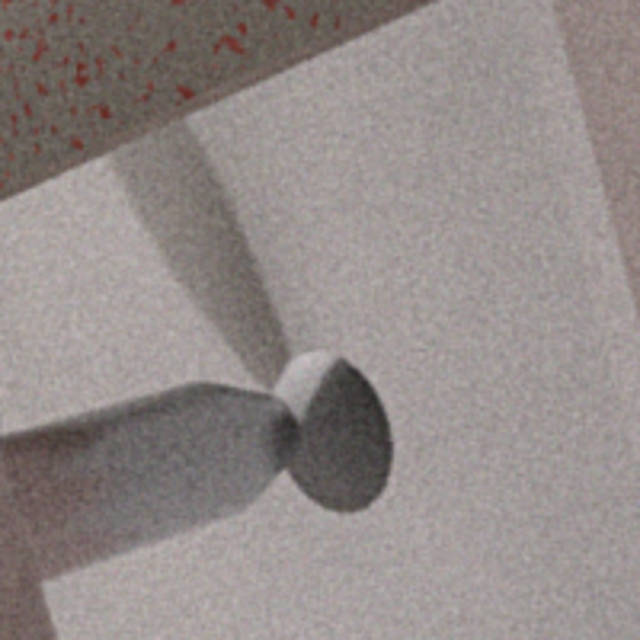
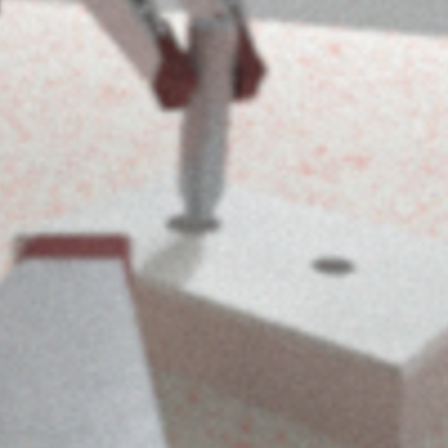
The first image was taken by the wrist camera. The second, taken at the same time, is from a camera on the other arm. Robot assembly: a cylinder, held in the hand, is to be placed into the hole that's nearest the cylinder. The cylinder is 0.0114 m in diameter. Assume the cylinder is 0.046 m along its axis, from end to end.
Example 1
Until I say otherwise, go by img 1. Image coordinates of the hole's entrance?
(329, 432)
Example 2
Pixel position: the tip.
(276, 429)
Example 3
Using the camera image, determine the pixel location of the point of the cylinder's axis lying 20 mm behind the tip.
(78, 491)
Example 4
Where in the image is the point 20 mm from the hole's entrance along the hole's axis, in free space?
(142, 490)
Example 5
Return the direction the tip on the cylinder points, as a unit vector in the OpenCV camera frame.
[0.83, -0.18, 0.53]
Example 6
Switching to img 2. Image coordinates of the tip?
(199, 215)
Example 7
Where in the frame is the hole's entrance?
(193, 223)
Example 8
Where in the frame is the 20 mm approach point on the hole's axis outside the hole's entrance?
(194, 143)
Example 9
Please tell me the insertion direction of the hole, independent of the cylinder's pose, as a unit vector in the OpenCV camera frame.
[-0.01, 0.96, 0.29]
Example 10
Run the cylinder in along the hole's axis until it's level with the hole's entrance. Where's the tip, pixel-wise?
(198, 227)
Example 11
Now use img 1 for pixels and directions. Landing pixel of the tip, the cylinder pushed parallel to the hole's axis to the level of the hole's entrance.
(304, 421)
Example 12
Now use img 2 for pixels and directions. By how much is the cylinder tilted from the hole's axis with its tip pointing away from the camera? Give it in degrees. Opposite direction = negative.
1.1
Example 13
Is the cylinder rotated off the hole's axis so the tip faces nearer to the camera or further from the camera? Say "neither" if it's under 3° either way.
neither
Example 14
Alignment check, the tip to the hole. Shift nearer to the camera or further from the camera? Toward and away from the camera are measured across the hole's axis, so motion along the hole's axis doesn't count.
further
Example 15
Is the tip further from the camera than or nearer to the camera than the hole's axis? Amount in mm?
nearer, 2.6 mm
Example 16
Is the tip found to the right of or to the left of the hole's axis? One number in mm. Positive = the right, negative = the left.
1.3
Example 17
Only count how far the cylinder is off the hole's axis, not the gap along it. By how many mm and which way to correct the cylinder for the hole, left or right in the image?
1.3 mm left
